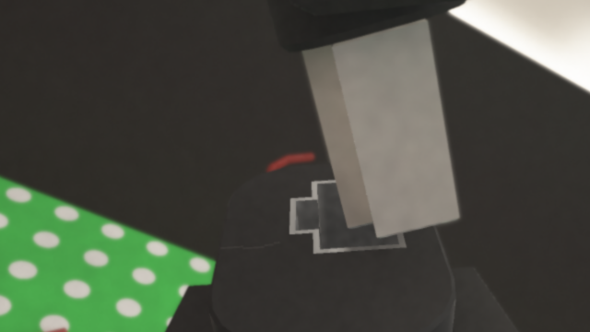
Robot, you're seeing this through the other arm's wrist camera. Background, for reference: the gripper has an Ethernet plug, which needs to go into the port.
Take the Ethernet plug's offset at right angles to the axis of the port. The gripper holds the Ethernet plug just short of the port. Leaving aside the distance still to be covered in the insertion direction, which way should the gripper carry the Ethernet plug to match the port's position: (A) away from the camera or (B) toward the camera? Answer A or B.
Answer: A

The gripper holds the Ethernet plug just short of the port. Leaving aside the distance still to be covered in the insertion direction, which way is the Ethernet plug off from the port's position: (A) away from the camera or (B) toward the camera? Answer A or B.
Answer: B

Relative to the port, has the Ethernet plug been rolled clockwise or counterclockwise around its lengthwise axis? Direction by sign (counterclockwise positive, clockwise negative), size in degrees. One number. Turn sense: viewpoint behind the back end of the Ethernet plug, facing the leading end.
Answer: 0

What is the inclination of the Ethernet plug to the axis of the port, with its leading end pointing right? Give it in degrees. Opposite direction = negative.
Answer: 12

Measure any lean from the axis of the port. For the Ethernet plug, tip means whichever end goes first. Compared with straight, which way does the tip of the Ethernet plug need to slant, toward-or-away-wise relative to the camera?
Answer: Away from the camera

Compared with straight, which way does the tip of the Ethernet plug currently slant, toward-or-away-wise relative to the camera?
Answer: Toward the camera
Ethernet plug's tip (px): (407, 204)
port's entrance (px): (354, 211)
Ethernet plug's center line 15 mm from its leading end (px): (371, 25)
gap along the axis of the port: 3.1 mm
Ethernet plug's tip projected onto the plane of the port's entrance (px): (406, 234)
